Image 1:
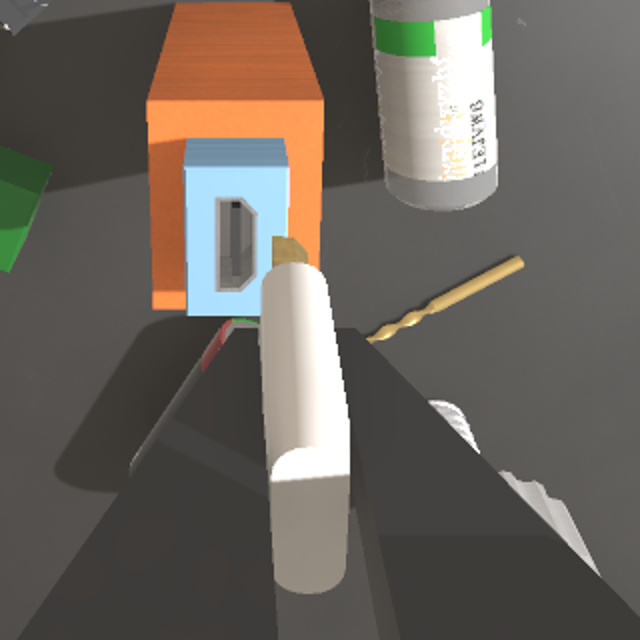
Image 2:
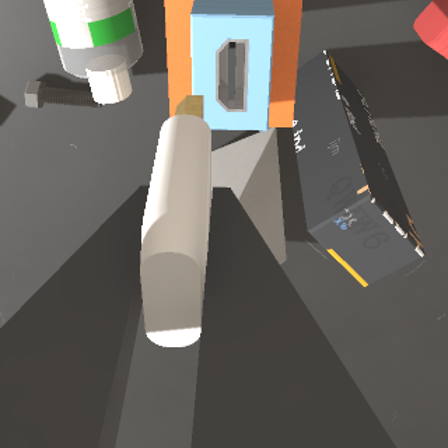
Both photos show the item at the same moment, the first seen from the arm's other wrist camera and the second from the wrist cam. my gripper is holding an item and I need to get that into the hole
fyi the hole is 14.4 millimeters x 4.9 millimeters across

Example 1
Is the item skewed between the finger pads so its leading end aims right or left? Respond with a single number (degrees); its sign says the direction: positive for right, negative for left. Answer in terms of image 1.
1.5
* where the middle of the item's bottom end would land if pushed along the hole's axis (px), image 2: [197, 88]
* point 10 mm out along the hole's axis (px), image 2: [230, 103]
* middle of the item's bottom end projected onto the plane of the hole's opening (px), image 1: [281, 227]
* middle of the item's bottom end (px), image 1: [288, 284]
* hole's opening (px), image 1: [236, 245]
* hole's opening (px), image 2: [231, 76]
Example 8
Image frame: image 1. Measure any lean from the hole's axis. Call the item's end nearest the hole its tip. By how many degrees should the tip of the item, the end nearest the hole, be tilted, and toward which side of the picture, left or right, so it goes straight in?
1.5° to the left
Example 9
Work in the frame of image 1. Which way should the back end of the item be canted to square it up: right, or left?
It should be canted right.
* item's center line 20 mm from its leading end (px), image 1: [298, 393]
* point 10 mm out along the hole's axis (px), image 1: [236, 283]
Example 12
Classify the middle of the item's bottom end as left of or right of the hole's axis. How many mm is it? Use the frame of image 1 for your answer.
6.8 mm right
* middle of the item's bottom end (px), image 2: [190, 130]
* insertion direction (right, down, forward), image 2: [0.01, -0.48, 0.88]
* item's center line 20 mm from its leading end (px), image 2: [181, 209]
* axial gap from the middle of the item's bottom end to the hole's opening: 14.7 mm
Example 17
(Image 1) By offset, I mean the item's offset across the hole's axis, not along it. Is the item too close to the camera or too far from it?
Too close
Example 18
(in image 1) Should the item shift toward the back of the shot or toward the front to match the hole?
Toward the back
